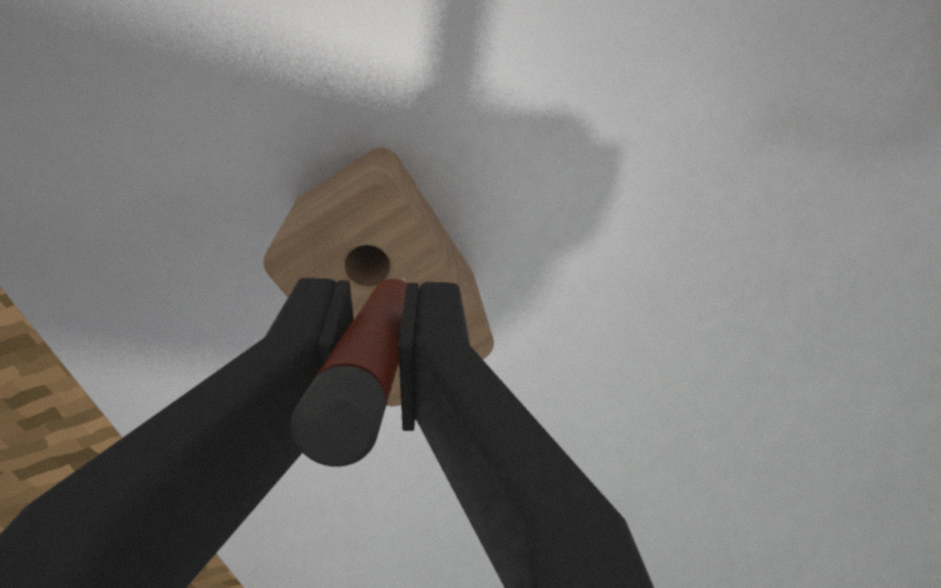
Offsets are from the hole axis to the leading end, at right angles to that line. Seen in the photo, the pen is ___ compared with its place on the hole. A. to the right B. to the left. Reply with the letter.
A

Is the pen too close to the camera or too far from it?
Too close

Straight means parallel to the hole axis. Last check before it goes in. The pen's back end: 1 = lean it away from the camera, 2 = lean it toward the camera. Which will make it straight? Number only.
1

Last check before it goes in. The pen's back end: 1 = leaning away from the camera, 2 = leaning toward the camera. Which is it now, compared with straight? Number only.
2

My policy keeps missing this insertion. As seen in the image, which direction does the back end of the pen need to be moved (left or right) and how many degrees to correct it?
Right, 6.5 degrees

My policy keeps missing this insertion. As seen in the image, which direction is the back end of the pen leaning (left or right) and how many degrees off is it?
Left, 6.5 degrees

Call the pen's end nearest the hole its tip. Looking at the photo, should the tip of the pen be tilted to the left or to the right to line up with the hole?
To the left.
